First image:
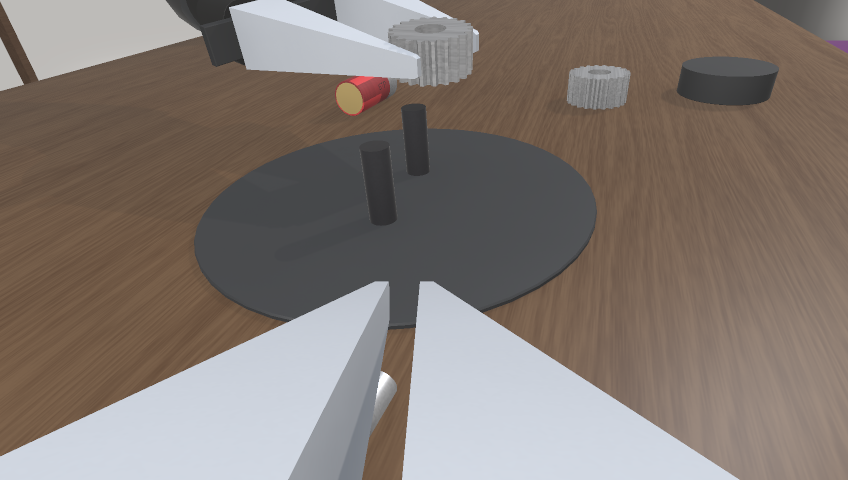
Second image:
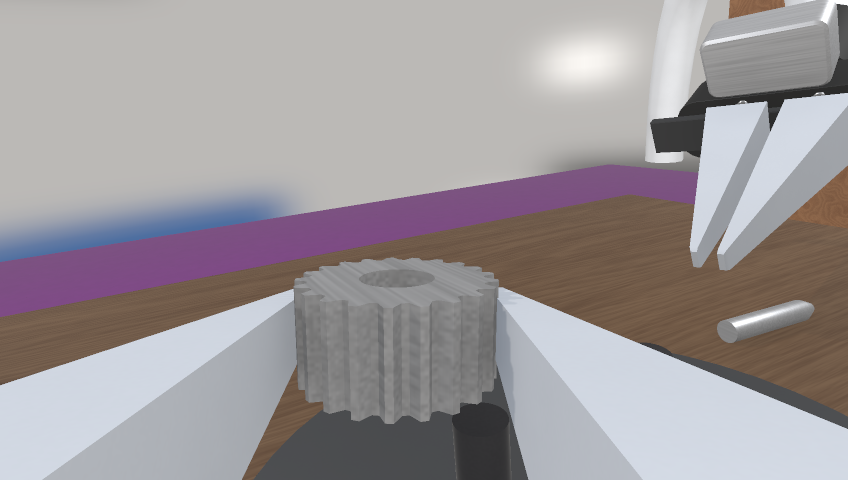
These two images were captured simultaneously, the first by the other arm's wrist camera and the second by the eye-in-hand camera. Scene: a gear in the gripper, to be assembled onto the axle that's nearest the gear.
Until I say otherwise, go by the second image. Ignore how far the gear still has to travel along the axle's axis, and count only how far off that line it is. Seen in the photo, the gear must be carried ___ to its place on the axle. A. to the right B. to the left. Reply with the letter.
A
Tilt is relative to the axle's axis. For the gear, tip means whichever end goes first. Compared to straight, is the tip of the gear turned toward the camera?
Yes
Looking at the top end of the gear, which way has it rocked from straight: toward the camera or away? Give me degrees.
Away from the camera, 5°
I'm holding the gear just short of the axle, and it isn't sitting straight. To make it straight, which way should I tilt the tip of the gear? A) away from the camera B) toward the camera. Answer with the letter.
A
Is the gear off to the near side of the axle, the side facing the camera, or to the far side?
near
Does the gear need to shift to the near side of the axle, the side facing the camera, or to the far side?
far
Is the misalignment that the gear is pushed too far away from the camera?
No
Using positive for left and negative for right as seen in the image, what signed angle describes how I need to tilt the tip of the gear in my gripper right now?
-5°
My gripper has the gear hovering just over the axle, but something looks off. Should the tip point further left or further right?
Further right.
